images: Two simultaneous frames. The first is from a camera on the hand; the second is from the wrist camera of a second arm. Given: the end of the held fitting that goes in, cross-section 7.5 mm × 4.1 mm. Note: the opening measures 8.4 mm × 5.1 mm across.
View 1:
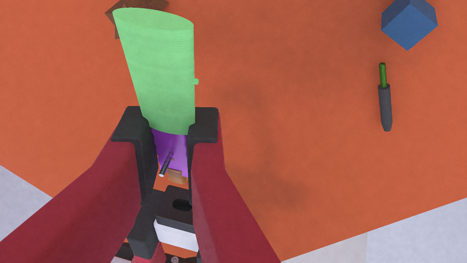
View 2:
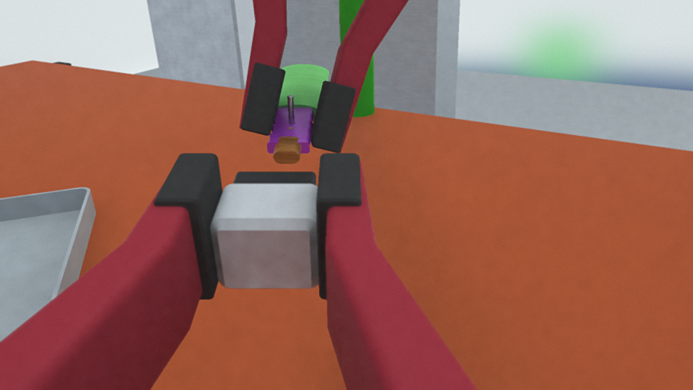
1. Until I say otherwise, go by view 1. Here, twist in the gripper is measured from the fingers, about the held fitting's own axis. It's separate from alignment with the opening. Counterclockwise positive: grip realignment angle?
+15°
